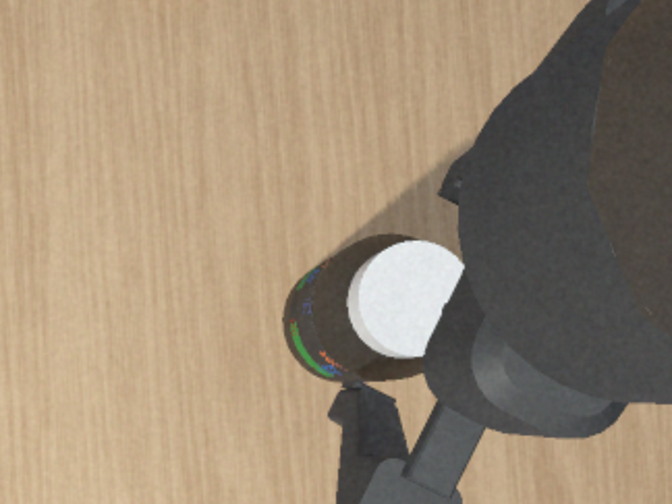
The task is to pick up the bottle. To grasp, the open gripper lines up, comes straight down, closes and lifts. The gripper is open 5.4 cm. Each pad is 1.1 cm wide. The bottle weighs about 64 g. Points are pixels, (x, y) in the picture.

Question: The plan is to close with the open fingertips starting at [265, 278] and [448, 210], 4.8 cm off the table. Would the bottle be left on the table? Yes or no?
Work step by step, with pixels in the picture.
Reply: Way in: clear.
The fingers overlap it by 4.0 cm from their tips.
They meet a corner or a slope.
That's too steep for friction to hold.
Answer: Yes
